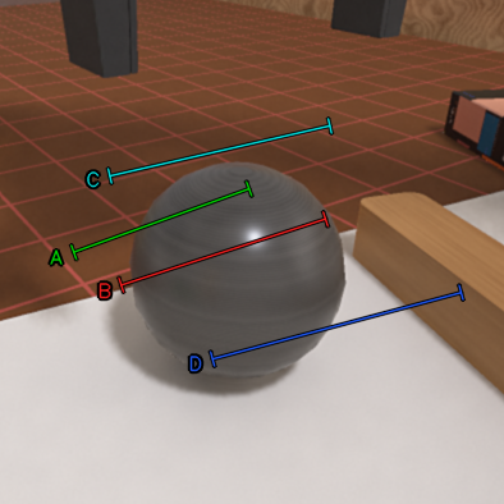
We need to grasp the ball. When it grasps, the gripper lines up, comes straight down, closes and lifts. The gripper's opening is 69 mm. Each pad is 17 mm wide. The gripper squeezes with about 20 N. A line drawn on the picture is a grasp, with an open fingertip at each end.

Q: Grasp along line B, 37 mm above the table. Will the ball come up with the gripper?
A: Yes.
